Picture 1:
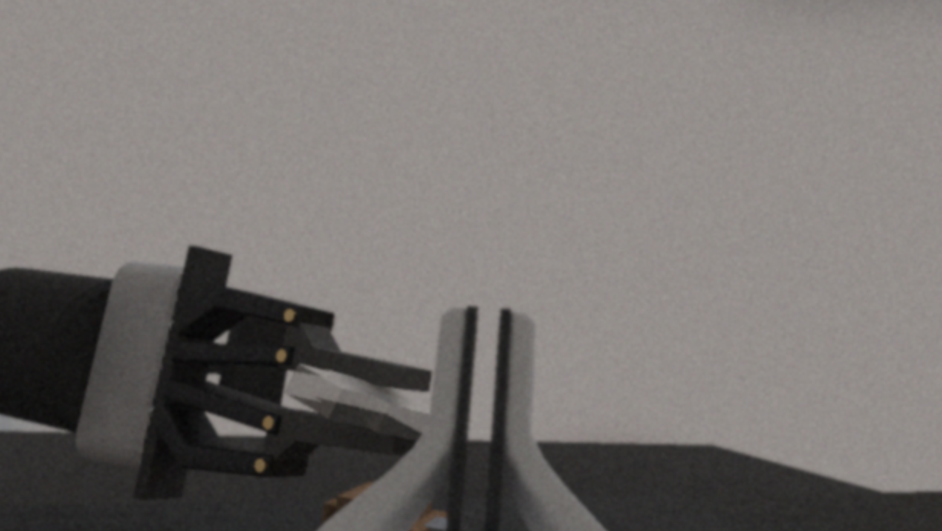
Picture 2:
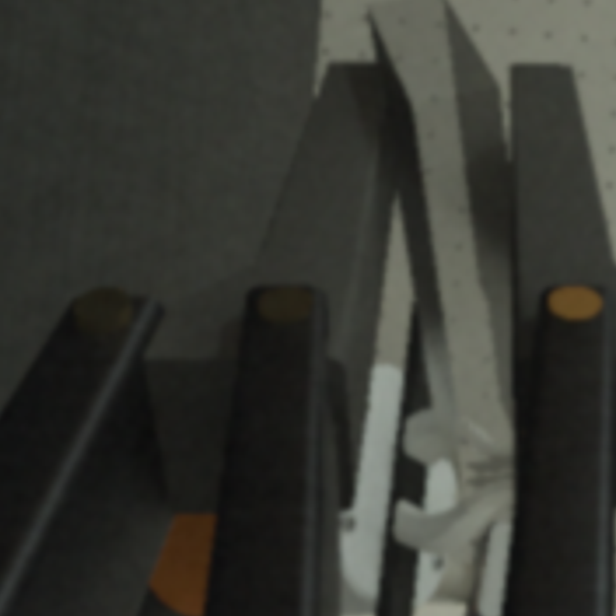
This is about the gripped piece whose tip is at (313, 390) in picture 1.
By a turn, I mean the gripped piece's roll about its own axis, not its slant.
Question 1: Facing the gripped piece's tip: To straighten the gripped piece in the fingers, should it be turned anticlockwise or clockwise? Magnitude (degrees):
15° anticlockwise

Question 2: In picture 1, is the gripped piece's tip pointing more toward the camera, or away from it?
Toward

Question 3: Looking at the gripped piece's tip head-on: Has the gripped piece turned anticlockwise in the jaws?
No

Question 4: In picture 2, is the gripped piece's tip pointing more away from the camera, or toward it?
Away

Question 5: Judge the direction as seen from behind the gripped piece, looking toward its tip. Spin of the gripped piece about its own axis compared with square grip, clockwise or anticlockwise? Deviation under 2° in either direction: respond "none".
Anticlockwise
